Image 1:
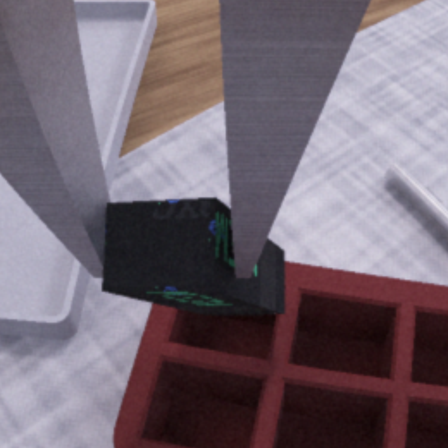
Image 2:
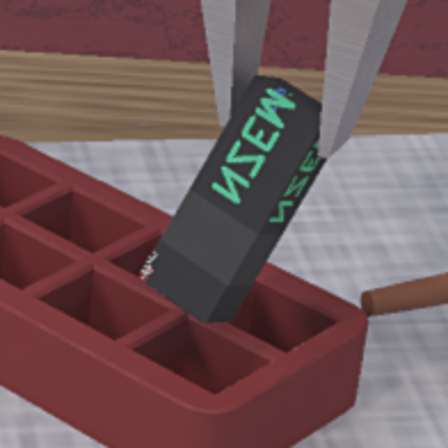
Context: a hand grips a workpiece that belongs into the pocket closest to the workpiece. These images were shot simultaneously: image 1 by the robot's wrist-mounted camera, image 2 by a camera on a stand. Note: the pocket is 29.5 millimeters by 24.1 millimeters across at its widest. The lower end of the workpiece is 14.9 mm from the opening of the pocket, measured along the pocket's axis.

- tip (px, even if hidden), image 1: (245, 283)
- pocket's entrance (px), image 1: (225, 313)
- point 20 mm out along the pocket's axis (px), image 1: (222, 278)
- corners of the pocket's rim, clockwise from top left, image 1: (187, 271), (281, 288), (267, 358), (167, 340)
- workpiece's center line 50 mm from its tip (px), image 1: (180, 255)
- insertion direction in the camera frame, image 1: [-0.08, 0.62, 0.78]
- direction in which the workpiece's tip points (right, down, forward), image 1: [0.15, 0.23, 0.96]
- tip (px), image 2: (183, 301)
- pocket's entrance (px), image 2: (201, 352)
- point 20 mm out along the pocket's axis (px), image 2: (208, 290)
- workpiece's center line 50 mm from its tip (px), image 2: (278, 140)
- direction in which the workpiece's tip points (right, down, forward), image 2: [-0.45, 0.83, 0.33]
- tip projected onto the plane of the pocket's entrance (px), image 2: (178, 347)
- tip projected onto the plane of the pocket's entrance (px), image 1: (246, 309)
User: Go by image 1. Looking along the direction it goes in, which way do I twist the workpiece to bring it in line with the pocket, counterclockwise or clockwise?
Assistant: Twist it 8° clockwise.
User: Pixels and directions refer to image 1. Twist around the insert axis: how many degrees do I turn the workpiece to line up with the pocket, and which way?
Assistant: 8°, clockwise
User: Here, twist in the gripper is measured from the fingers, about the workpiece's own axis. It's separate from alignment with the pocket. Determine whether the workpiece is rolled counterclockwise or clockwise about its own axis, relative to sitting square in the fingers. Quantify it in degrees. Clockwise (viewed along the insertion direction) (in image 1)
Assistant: clockwise, 1°
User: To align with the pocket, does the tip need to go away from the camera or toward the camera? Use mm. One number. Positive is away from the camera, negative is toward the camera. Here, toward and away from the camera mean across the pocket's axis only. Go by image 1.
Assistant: -0.9
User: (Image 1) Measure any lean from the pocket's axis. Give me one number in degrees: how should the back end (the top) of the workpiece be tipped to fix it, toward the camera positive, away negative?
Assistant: -24°
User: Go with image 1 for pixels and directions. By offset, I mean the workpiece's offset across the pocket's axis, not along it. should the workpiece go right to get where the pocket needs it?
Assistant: no
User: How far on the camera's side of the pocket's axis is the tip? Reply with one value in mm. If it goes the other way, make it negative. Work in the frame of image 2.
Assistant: -1.4
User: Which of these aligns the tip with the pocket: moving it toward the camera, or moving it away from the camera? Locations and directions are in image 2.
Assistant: toward
